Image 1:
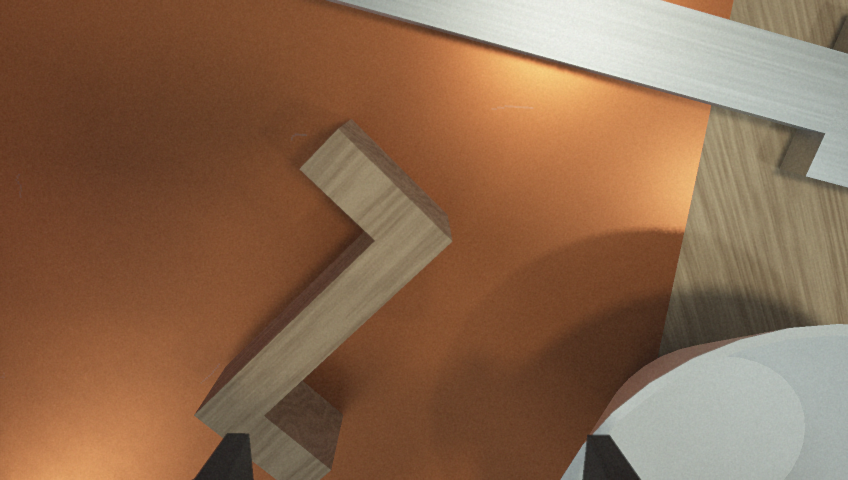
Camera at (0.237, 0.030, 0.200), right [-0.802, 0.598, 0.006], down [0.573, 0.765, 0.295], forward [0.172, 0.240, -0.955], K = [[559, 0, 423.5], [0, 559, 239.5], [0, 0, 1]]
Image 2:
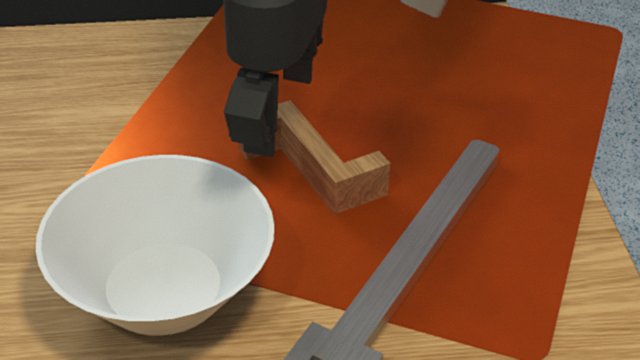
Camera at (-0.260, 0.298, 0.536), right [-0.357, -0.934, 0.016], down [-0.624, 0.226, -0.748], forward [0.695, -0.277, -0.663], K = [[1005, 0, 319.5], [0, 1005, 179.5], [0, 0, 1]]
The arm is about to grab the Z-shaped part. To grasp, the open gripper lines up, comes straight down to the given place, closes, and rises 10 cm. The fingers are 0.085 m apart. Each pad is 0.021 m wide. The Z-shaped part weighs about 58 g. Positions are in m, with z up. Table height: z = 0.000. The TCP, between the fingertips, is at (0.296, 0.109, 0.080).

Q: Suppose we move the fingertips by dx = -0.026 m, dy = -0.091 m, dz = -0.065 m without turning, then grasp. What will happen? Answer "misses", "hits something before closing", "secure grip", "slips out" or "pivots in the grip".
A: slips out

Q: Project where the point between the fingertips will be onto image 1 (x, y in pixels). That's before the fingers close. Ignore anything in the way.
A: (315, 101)

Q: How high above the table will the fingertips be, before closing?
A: 0.014 m

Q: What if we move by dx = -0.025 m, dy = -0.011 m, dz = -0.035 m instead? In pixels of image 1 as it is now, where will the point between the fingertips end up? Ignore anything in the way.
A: (464, 325)

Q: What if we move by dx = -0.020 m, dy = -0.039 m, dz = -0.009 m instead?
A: (390, 300)

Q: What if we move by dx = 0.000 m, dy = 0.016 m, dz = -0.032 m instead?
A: (448, 434)

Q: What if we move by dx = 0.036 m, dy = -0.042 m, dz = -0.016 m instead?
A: (223, 393)
